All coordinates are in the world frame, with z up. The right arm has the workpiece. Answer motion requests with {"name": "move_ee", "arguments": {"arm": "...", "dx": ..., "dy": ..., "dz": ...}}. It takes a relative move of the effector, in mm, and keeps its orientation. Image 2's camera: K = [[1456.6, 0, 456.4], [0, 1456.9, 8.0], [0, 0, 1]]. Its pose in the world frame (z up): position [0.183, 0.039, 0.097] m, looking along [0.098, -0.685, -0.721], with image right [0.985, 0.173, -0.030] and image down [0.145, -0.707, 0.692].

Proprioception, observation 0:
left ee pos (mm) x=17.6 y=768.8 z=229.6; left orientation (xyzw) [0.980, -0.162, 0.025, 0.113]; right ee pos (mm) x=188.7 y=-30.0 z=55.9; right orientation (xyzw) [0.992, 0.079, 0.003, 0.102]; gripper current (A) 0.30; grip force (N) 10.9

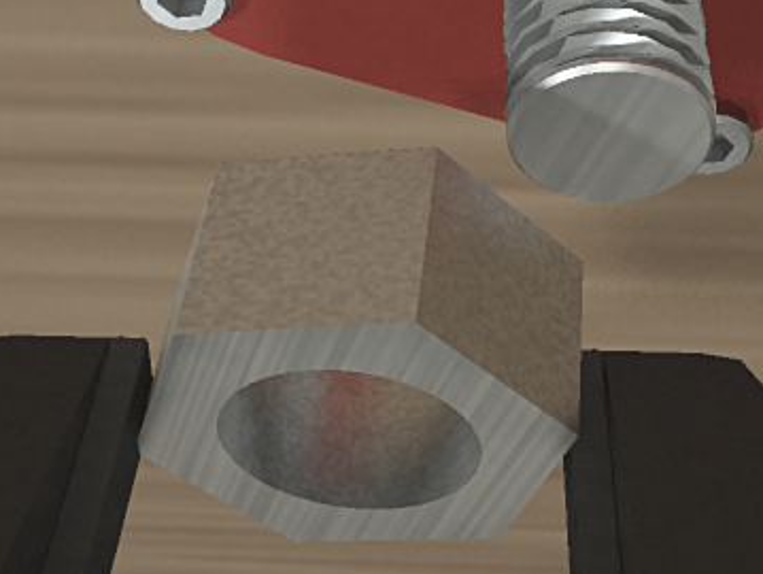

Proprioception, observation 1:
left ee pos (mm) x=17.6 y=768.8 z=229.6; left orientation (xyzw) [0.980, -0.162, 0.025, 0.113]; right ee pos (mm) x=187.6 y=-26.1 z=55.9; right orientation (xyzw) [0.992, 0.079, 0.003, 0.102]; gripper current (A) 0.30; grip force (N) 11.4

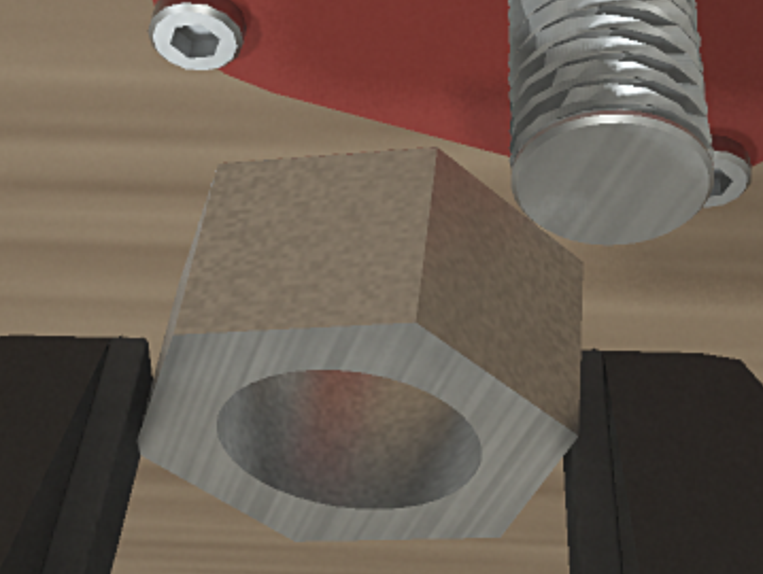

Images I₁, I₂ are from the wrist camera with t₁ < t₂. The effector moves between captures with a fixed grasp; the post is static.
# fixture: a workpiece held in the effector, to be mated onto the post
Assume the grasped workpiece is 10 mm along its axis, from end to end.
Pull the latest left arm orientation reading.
[0.980, -0.162, 0.025, 0.113]
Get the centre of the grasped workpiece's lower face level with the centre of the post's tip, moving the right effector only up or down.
{"name": "move_ee", "arguments": {"arm": "right", "dx": 0.0, "dy": 0.0, "dz": -6.9}}
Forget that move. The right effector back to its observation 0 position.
{"name": "move_ee", "arguments": {"arm": "right", "dx": 1.1, "dy": -3.9, "dz": 0.0}}
